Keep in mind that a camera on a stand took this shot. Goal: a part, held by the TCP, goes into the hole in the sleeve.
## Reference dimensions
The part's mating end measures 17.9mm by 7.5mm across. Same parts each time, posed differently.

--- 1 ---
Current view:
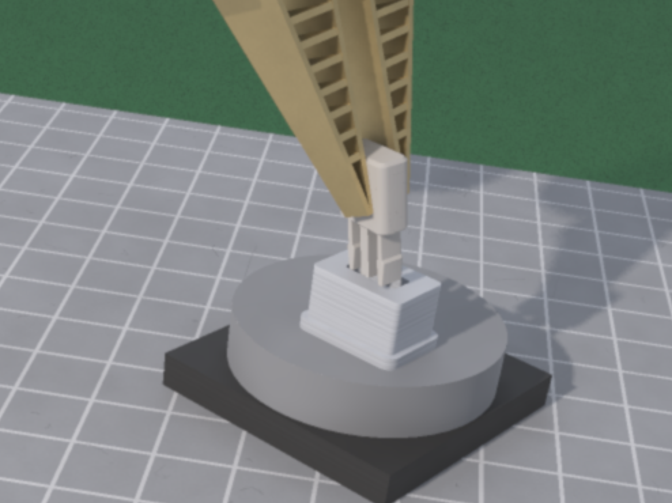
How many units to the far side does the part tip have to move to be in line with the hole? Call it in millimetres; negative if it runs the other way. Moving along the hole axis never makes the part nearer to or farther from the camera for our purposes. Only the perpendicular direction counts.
3.0

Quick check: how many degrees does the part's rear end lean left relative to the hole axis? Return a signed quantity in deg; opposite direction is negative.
10

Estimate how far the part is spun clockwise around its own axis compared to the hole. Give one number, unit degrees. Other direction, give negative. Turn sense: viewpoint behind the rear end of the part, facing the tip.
16

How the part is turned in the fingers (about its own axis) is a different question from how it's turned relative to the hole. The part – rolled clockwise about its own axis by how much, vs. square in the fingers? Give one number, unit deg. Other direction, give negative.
15

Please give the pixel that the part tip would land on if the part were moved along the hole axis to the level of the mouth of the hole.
x=374, y=277

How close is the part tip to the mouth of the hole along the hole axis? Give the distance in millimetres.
1.4 mm

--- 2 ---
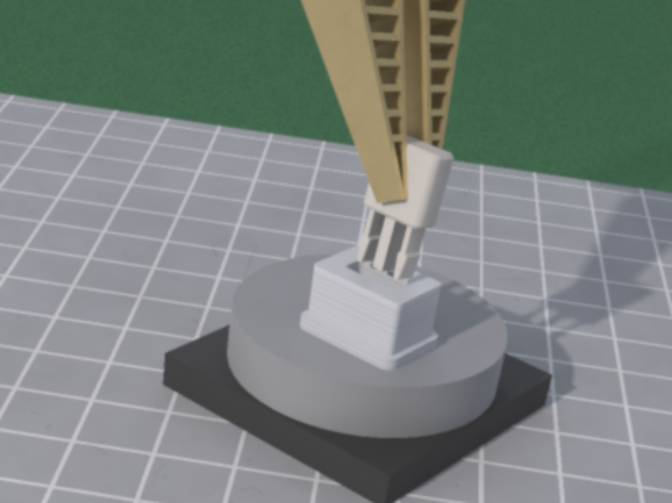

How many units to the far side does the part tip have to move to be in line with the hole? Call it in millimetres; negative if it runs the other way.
1.0

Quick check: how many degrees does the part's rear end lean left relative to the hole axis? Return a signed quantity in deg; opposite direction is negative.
-5

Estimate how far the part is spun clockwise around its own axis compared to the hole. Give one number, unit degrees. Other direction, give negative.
3

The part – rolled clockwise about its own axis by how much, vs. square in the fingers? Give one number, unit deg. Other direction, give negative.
0

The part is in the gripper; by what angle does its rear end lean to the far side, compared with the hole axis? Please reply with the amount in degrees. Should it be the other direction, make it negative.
8

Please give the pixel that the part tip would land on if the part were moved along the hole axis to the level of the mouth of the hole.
x=383, y=276

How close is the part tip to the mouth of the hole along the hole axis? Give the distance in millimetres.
2.5 mm

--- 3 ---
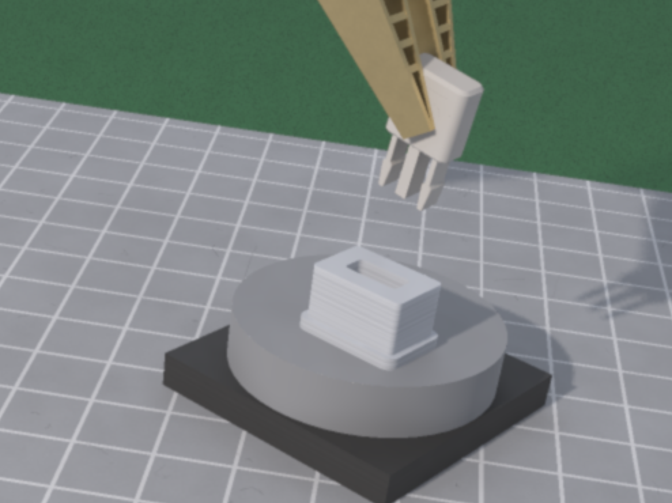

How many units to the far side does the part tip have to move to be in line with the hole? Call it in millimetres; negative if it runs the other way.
3.2

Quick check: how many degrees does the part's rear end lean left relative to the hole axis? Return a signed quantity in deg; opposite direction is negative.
-7

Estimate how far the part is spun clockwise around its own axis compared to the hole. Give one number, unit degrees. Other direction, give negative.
0

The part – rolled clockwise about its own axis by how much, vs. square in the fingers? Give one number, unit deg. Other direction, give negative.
7

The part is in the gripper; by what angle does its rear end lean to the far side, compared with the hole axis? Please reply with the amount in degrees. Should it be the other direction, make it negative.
-7

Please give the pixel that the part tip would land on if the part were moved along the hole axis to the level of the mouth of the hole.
x=392, y=280

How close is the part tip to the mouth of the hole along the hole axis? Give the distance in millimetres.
27.8 mm

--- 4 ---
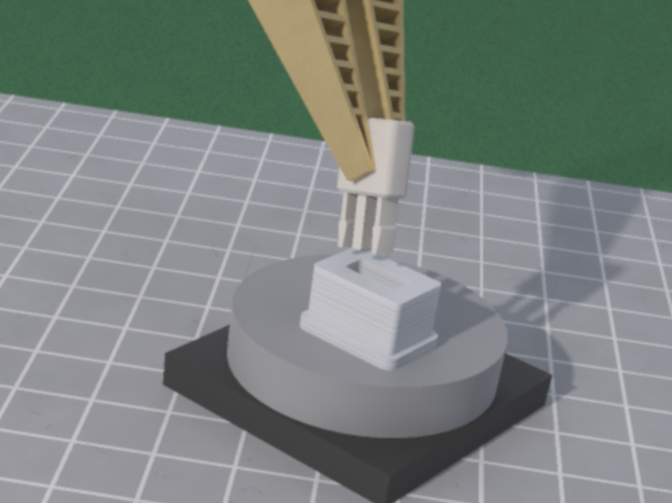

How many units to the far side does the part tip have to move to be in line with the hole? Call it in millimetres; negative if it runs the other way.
-3.6

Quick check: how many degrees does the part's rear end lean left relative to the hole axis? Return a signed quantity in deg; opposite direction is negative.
3

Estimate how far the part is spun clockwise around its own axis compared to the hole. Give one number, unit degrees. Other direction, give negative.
10

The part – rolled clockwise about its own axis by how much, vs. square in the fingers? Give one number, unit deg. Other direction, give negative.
10

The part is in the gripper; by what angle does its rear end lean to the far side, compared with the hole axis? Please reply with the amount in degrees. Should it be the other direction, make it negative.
20

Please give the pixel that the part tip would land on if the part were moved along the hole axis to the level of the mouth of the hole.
x=362, y=266

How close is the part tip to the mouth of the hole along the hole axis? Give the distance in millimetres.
5.5 mm

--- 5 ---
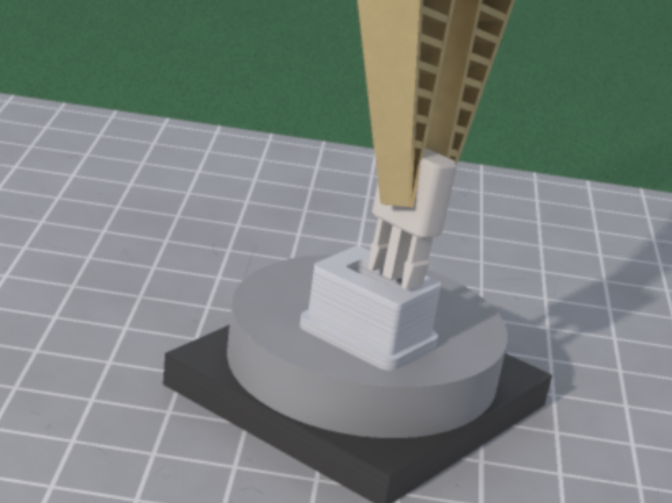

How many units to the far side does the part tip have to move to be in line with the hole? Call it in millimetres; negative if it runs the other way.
3.3

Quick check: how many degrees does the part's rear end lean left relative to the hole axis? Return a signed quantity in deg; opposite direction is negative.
-2

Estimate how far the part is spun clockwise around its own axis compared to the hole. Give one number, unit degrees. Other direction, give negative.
9

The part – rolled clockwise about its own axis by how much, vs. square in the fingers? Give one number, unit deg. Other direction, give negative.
11

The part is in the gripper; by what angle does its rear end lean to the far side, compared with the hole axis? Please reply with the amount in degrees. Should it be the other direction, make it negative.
5

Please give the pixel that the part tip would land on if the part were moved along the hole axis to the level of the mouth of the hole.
x=394, y=281

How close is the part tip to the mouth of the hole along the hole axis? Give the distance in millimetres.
1.4 mm

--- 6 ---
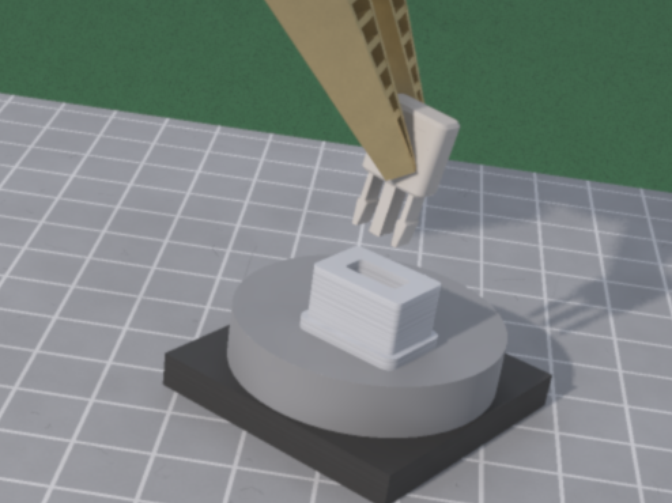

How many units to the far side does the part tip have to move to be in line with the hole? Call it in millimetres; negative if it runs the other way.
5.1

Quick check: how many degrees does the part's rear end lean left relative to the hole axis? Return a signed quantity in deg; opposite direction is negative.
-9

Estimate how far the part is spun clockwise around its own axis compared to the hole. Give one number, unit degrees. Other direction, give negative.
-2

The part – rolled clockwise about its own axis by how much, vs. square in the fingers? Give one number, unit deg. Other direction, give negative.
21

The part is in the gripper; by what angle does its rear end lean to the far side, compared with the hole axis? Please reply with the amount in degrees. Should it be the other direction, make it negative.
2

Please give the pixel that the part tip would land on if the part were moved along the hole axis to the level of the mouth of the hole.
x=372, y=280

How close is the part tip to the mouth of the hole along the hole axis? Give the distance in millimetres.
15.3 mm

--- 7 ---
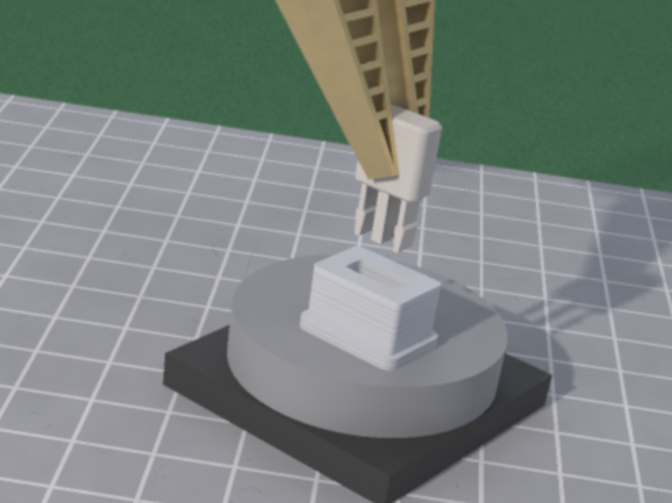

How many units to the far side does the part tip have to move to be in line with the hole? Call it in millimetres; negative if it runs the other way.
0.0

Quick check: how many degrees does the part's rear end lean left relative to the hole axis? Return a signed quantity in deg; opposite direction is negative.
0

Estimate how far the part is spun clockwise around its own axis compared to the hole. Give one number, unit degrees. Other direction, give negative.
0

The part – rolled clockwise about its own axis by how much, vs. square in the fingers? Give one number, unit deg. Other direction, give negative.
0

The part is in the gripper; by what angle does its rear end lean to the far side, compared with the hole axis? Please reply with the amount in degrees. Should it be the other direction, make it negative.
0

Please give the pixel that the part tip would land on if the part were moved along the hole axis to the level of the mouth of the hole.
x=377, y=273

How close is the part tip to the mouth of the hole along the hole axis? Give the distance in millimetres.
11.0 mm
